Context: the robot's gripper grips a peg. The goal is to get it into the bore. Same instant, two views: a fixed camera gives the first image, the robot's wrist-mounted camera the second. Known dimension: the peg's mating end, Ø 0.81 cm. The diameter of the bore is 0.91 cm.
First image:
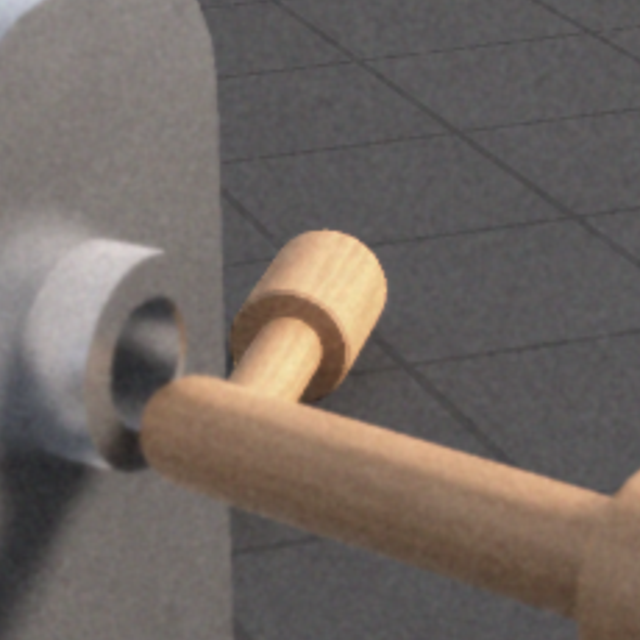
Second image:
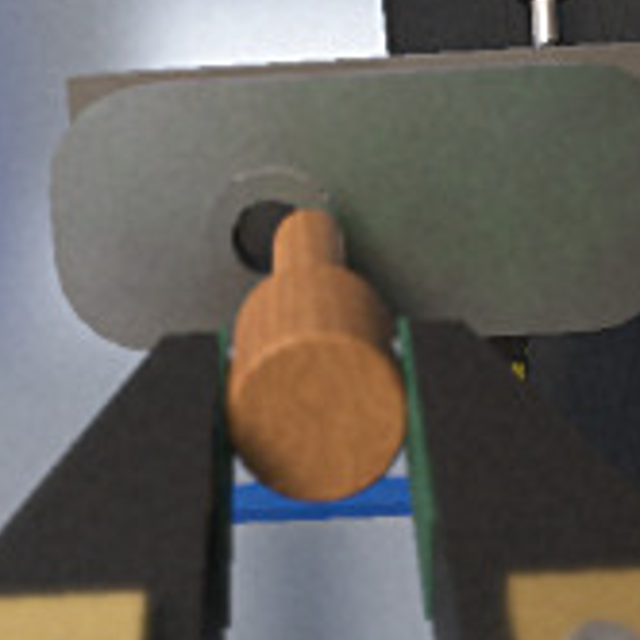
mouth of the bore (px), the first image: (148, 362)
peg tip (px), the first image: (154, 419)
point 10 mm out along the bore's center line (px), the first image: (267, 389)
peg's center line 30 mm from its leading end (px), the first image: (501, 530)
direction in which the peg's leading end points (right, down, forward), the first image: [-0.74, -0.16, 0.65]
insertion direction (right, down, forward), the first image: [-0.81, -0.13, 0.57]
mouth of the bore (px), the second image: (271, 238)
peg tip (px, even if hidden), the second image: (308, 236)
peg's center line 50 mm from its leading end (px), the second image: (315, 372)
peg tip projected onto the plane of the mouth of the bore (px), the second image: (308, 235)
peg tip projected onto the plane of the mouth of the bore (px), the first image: (151, 419)
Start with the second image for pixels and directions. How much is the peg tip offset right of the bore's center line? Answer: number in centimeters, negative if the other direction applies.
0.44
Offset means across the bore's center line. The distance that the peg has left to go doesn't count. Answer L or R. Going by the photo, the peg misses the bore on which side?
R
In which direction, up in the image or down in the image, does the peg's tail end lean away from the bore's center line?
down
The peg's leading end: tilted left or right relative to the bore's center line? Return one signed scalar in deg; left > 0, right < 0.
0.5
